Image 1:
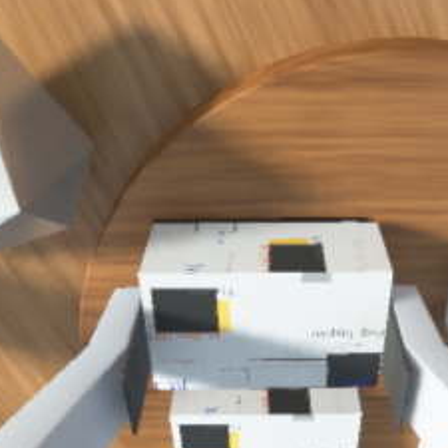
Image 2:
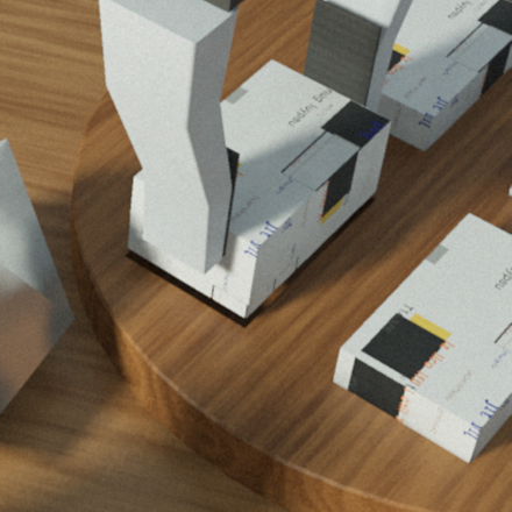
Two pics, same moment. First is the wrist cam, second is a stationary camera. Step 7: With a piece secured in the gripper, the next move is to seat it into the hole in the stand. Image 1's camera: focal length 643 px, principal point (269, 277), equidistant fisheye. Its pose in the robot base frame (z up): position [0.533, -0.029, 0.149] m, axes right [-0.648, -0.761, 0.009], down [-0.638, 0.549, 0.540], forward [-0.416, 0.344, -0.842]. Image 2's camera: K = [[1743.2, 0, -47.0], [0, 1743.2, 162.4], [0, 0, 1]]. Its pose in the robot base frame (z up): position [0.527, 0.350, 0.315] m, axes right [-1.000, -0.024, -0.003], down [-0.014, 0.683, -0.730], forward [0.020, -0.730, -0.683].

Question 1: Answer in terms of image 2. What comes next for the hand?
It's lined up and straight, so slide it straight in.
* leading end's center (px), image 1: (265, 280)
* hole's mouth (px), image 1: (264, 276)
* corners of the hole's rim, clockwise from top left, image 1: (152, 219), (375, 217), (365, 327), (164, 328)
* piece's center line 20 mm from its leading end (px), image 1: (266, 323)
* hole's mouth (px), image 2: (252, 227)
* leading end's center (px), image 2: (253, 219)
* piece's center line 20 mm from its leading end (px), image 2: (263, 161)
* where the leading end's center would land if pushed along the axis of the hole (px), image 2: (252, 225)
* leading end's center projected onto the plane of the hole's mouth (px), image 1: (265, 275)
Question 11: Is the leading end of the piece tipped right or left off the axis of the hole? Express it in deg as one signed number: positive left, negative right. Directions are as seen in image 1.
0
